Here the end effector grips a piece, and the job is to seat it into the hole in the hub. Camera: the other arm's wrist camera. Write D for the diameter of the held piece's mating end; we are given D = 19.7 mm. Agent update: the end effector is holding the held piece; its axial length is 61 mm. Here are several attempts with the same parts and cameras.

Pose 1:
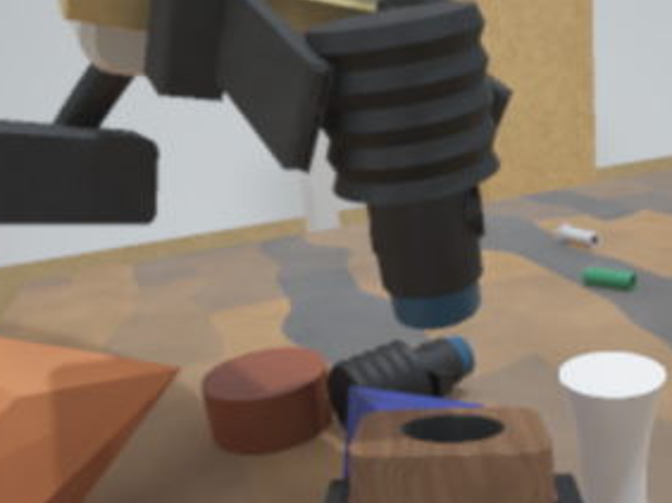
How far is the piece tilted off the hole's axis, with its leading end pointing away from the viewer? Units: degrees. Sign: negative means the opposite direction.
21
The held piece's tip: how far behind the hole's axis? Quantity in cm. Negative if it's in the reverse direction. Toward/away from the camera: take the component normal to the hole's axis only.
0.33
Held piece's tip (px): (437, 308)

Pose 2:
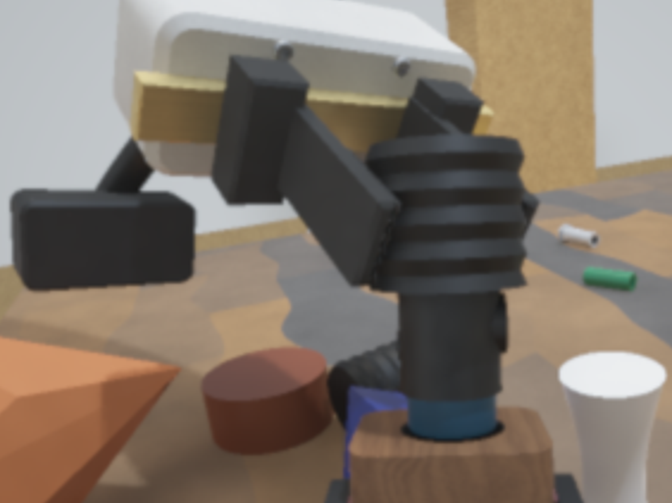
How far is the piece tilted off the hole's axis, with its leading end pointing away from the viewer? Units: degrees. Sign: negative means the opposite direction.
0
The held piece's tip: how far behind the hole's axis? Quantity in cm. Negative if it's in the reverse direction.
0.00
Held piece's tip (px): (452, 426)
